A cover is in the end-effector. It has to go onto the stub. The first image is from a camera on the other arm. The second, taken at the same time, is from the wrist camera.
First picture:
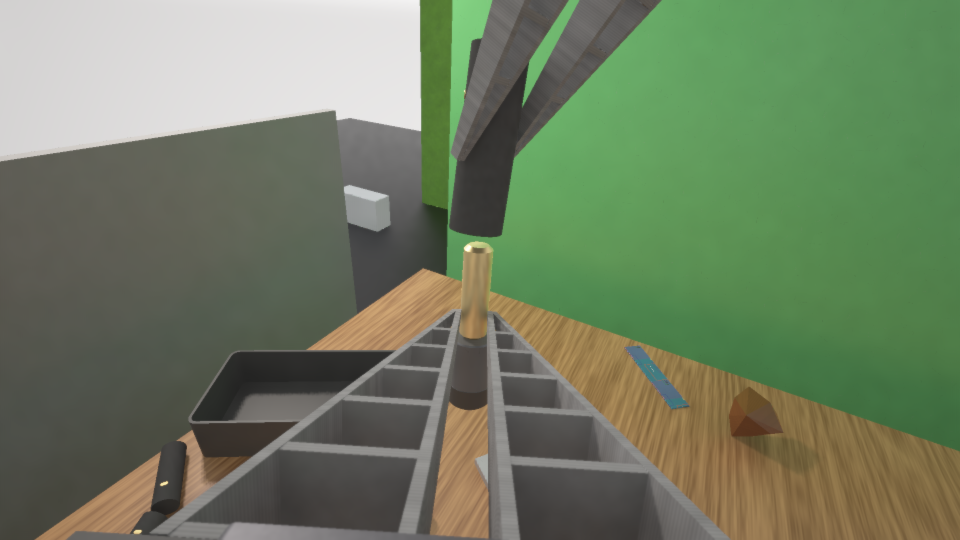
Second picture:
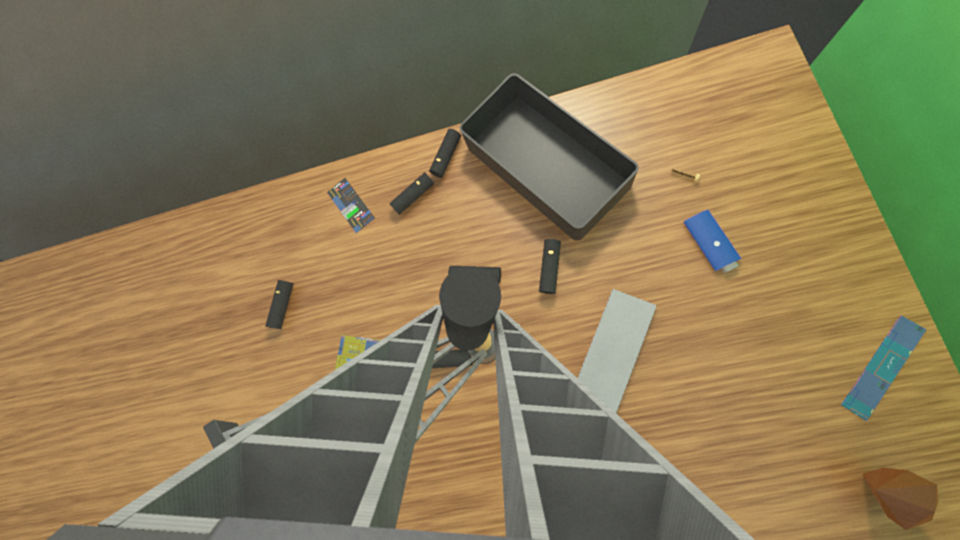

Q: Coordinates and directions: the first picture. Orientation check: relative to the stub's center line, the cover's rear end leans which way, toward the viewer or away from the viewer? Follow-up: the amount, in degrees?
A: 4 degrees away
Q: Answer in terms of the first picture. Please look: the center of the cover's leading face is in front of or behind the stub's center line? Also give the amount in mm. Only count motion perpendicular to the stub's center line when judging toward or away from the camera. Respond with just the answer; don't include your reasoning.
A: 3.5 mm in front
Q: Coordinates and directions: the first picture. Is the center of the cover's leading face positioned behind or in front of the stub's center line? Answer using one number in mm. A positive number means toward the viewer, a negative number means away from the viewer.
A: 3.5
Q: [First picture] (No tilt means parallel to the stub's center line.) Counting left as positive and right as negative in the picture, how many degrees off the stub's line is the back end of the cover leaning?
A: -4°
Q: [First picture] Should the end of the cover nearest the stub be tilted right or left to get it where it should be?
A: right
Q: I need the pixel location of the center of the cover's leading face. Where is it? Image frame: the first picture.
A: [475, 230]
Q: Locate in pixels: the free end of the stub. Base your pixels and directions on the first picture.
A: [478, 244]
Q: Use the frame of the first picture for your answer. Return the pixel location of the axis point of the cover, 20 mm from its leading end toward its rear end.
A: [482, 177]
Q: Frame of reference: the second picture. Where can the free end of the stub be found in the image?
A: [476, 329]
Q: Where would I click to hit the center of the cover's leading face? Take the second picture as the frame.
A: [467, 328]
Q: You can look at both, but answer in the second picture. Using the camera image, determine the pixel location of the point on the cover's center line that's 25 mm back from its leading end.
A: [468, 318]
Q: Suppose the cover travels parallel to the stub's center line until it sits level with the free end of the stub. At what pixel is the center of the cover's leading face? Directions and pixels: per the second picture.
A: [468, 331]
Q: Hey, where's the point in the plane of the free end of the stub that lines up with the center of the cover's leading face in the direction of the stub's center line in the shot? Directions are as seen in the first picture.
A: [474, 247]
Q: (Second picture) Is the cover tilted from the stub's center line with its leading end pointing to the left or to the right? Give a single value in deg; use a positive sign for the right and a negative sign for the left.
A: -6
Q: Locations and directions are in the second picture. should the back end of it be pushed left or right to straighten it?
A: left
